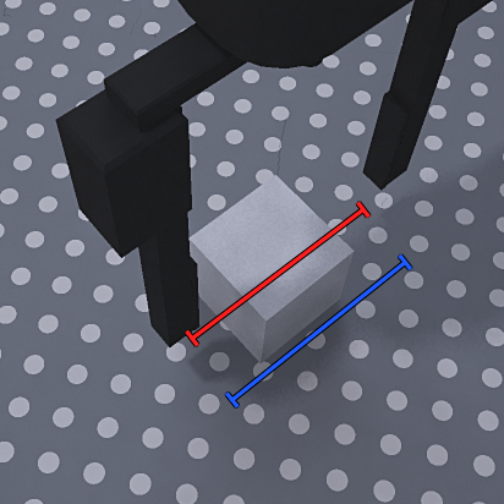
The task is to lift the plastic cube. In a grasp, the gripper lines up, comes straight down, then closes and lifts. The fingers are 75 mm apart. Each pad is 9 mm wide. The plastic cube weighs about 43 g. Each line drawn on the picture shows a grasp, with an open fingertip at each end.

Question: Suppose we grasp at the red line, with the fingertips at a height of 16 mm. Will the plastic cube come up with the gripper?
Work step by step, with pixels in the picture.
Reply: Open fingertips: (192, 338) and (363, 209)
Way in: clear.
The fingers overlap it by 21 mm from their tips.
Width at the pads: 35 mm
Once gripped, the pads press on it head-on.
Weight: about 43 g
Center of mass: (268, 270), 2 mm horizontally from the middle of where it's gripped
The pads can hold that.
Answer: Yes.
